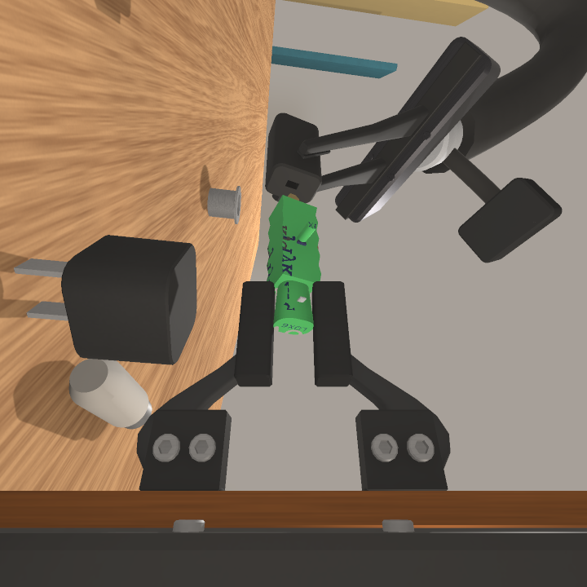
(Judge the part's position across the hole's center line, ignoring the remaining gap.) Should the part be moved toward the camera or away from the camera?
away from the camera

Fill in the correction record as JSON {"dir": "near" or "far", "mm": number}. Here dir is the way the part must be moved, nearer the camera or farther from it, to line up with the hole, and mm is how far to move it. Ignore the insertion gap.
{"dir": "far", "mm": 6.5}

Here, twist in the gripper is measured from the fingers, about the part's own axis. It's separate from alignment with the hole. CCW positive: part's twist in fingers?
-26°

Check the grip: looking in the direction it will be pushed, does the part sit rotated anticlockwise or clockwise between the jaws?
It sits rotated clockwise between the jaws.
